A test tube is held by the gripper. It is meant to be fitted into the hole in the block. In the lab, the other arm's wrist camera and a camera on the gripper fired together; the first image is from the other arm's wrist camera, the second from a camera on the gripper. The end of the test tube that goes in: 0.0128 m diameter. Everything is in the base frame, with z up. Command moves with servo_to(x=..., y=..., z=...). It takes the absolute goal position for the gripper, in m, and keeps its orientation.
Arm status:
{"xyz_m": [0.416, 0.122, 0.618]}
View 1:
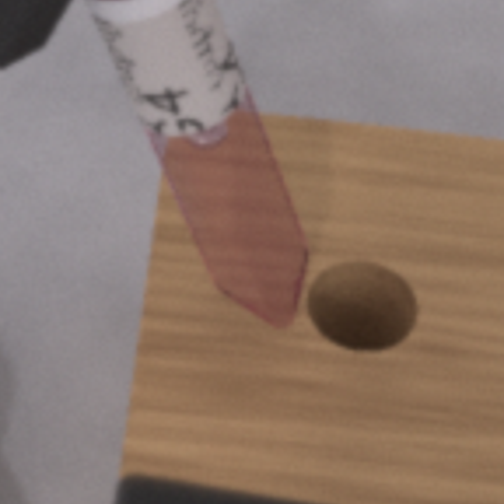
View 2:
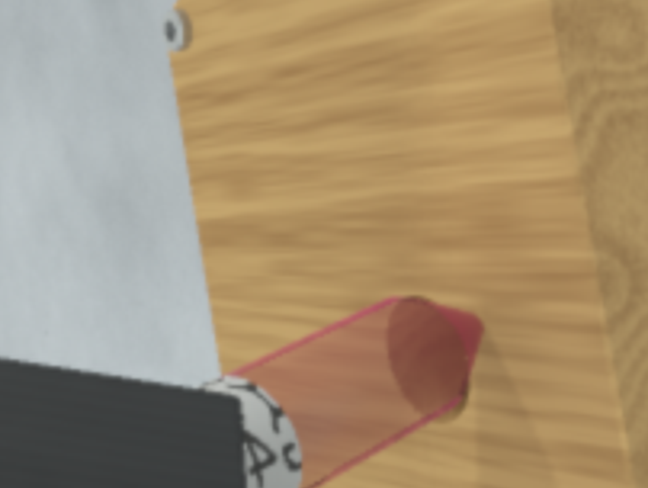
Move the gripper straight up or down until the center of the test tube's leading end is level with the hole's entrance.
servo_to(x=0.416, y=0.122, z=0.617)
